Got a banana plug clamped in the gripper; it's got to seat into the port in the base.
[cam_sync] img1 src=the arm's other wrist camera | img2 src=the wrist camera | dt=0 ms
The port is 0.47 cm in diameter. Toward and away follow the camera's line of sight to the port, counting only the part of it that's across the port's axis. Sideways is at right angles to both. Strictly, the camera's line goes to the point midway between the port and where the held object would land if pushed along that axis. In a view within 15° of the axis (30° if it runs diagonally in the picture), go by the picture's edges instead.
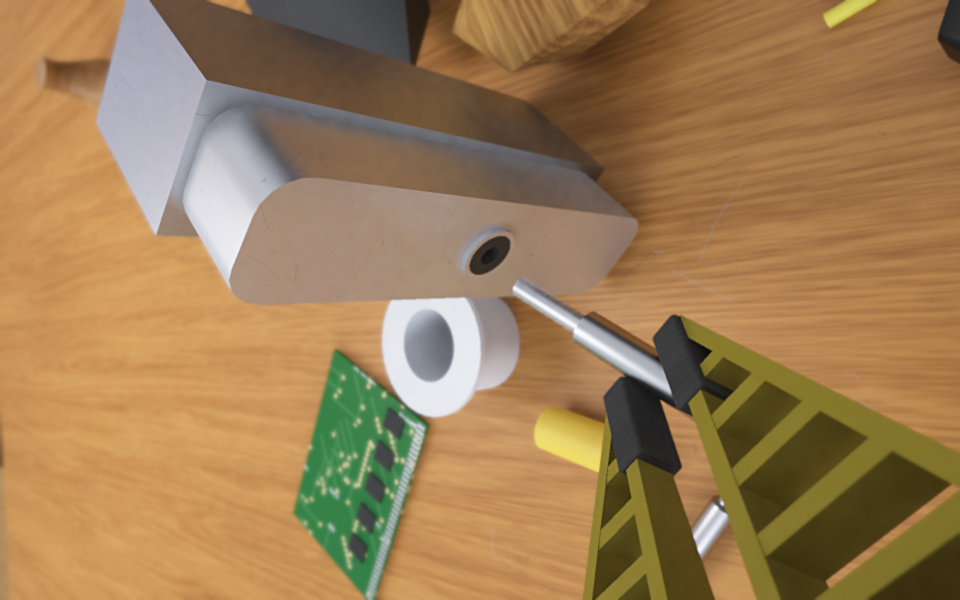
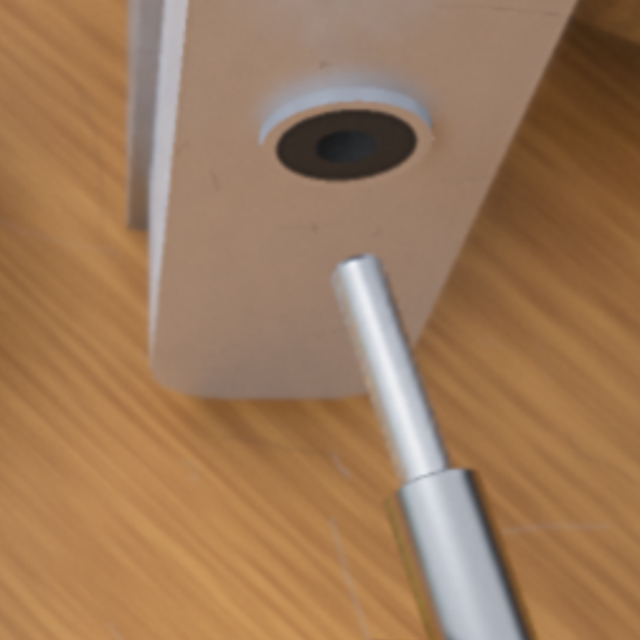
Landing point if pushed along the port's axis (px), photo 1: (490, 254)
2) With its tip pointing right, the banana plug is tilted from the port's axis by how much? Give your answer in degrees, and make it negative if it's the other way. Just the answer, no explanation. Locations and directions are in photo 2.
-14.9
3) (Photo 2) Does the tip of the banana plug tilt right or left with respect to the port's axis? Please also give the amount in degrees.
Left, 14.9 degrees
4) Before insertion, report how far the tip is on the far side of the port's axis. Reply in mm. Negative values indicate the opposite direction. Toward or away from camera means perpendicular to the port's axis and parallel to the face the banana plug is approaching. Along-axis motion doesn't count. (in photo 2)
-0.2
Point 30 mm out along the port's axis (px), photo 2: (361, 527)
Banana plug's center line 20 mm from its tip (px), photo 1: (594, 333)
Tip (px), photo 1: (518, 285)
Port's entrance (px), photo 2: (346, 146)
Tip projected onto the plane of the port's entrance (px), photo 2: (350, 144)
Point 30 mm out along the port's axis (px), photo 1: (582, 357)
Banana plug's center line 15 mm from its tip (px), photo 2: (418, 450)
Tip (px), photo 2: (355, 264)
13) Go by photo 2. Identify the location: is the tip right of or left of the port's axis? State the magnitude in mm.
Right, 0.3 mm
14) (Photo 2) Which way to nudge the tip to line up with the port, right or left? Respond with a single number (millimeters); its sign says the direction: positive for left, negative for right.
0.3
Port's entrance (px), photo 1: (490, 255)
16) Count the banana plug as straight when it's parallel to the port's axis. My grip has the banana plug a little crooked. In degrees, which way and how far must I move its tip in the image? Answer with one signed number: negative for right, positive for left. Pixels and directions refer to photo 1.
-12.9°
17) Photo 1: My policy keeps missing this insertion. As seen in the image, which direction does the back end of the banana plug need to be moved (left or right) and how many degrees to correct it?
Left, 12.9 degrees
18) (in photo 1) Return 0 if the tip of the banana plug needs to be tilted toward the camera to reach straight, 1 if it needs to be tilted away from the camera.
0
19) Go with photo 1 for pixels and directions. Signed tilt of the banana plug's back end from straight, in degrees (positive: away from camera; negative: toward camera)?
-7.7°
